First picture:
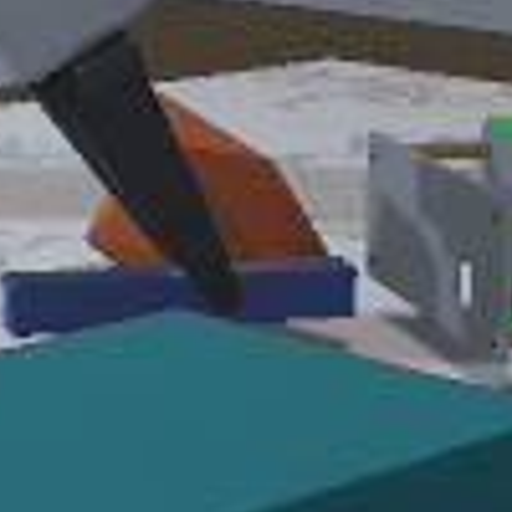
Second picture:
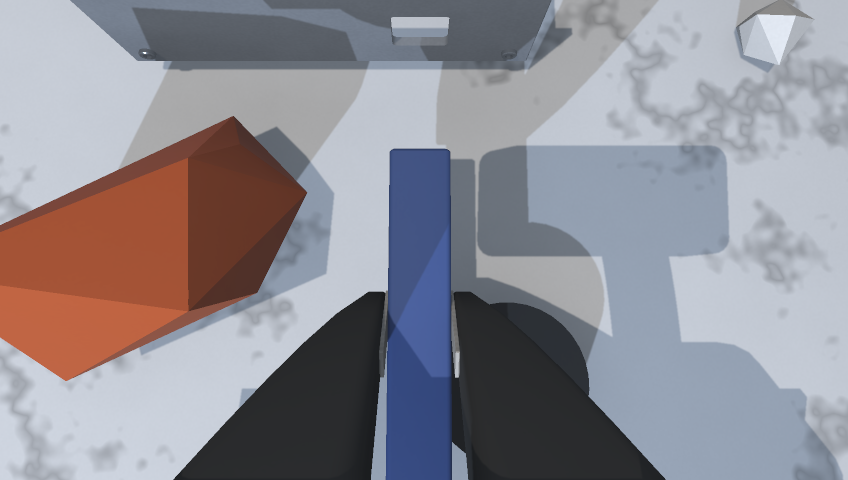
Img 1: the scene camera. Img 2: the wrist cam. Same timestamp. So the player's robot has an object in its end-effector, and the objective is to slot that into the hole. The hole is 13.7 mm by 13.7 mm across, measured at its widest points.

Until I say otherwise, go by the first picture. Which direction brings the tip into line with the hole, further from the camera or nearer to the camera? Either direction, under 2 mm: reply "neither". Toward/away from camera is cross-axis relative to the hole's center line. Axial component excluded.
neither
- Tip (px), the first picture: (349, 286)
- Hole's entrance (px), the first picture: (461, 279)
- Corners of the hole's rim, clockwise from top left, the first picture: (452, 247), (472, 259), (470, 311), (451, 299)
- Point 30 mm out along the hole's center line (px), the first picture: (350, 285)
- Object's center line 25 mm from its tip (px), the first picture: (253, 291)
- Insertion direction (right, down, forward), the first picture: [0.94, -0.06, 0.34]
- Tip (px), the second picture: (420, 156)
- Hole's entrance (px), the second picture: (420, 31)
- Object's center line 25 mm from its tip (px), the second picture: (419, 265)
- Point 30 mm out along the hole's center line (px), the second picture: (420, 154)
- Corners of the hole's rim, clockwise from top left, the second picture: (389, 16), (450, 16), (447, 45), (392, 45)
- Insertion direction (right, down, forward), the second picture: [0.00, -0.99, 0.15]
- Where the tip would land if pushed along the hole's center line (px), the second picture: (420, 32)
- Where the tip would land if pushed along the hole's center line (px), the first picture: (461, 279)
